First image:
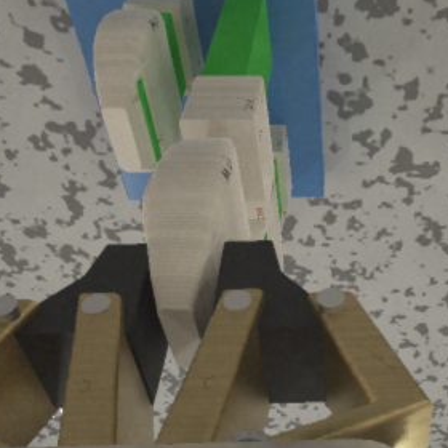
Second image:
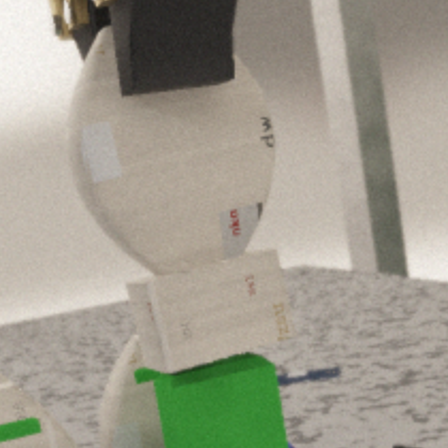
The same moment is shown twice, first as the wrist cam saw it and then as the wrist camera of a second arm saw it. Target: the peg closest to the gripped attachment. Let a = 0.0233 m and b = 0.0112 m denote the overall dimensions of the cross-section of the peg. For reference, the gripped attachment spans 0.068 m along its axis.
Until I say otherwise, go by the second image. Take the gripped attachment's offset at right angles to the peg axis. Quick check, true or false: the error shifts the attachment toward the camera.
True
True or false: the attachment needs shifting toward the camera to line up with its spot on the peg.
False
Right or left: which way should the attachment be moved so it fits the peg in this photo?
left
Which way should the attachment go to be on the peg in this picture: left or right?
left
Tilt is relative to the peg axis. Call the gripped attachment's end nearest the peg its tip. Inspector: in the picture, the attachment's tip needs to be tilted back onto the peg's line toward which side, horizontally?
Left
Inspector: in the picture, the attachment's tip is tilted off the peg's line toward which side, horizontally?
Right
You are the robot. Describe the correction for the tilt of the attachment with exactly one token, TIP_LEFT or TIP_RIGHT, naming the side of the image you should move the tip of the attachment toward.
TIP_LEFT
